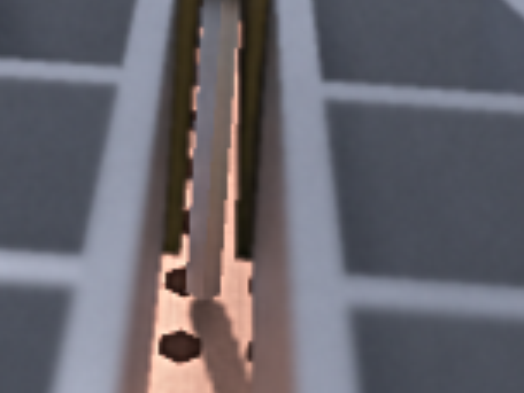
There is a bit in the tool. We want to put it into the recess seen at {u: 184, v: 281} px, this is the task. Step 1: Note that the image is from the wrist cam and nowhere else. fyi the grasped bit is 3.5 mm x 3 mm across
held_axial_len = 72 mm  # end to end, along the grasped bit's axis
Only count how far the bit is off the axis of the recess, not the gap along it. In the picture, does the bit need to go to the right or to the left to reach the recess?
It needs to go to the left.
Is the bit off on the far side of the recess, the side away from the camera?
No
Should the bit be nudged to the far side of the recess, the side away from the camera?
Yes
